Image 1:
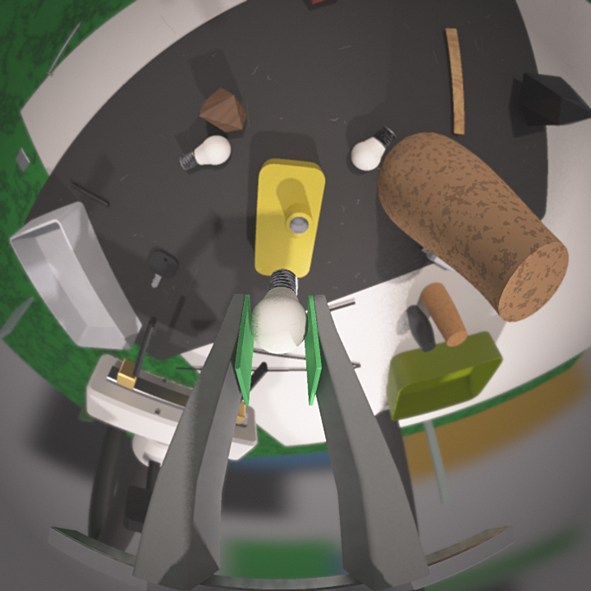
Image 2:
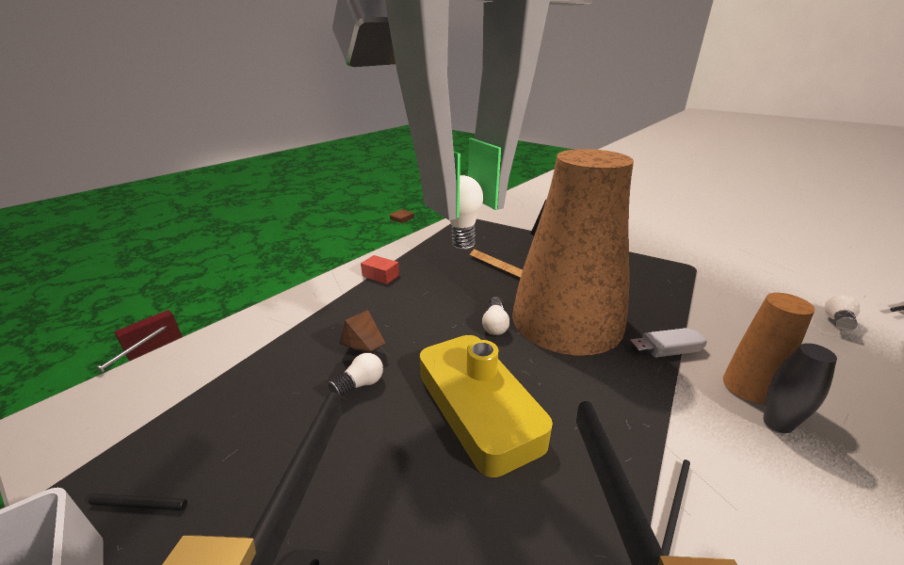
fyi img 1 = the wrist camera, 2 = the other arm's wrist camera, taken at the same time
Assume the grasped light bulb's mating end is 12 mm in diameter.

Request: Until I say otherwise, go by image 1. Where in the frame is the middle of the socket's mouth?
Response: [299, 225]
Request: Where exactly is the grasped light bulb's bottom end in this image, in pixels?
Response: [283, 279]
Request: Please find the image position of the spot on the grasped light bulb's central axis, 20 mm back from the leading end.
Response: [280, 313]
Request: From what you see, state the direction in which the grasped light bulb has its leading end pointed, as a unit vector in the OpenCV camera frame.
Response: [0.03, -0.66, 0.75]
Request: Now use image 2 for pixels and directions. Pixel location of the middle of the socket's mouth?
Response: [482, 349]
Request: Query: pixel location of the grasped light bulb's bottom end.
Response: [463, 244]
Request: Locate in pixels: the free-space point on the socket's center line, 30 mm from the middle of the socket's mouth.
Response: [484, 306]
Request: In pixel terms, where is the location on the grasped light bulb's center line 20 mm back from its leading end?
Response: [462, 207]
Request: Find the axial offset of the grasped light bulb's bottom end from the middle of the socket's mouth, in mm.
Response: 67 mm
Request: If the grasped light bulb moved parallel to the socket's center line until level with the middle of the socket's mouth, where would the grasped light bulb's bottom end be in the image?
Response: [462, 347]
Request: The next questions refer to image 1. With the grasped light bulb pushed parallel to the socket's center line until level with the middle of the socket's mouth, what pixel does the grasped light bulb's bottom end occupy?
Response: [285, 214]
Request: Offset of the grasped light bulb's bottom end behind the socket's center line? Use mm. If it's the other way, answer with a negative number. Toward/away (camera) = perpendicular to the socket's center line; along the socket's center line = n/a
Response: -8
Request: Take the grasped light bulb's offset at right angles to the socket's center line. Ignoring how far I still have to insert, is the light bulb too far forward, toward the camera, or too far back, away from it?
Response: It's too far forward.
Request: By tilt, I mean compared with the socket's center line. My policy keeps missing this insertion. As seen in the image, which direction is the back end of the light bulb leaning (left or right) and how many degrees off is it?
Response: Left, 3 degrees
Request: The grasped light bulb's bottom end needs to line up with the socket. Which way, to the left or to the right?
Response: right
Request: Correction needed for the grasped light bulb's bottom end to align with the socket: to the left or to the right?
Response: right
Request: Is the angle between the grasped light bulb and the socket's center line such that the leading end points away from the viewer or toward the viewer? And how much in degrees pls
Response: away, 1 deg
